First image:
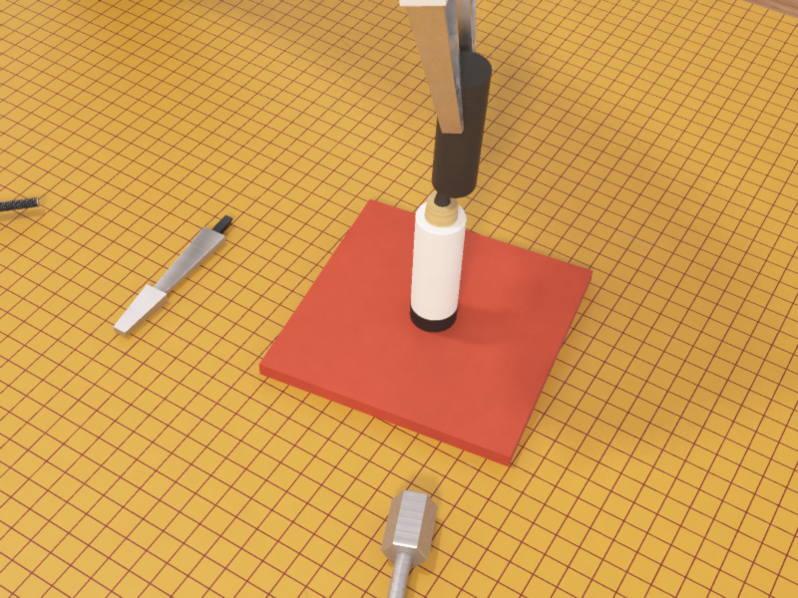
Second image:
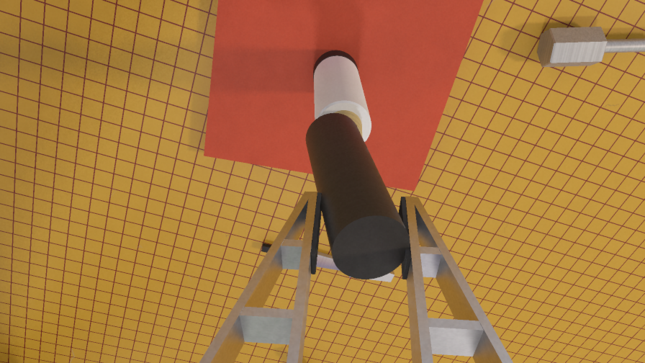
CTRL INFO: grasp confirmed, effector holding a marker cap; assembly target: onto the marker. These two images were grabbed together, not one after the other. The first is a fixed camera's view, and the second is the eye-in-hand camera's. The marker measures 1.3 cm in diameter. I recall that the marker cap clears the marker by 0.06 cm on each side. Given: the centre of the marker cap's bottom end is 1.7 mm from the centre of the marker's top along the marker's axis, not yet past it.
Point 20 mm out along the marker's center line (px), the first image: (446, 150)
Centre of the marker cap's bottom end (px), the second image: (332, 137)
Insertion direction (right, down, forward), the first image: [-0.03, 0.67, 0.74]
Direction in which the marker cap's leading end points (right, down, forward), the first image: [-0.04, 0.59, 0.81]

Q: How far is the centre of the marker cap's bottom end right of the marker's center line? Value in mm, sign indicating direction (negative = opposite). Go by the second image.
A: -4.0

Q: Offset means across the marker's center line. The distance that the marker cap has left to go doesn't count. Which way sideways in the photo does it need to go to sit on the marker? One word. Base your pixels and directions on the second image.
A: right
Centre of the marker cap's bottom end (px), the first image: (454, 181)
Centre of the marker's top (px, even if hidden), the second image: (345, 144)
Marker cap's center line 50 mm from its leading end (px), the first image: (465, 84)
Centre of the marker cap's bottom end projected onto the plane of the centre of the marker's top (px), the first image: (453, 184)
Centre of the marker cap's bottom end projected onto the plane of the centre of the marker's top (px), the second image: (332, 135)
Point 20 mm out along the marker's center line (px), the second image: (350, 176)

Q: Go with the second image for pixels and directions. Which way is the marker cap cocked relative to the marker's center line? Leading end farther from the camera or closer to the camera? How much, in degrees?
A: Farther, 0.9 degrees

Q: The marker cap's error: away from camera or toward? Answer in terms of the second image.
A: Toward the camera.

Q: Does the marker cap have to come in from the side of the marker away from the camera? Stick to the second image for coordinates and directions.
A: No
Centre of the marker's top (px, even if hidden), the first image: (443, 191)
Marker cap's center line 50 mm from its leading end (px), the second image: (364, 229)

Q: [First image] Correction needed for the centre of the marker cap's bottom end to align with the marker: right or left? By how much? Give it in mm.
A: Left, 3.8 mm

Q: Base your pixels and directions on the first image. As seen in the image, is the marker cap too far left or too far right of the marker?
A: Too far right
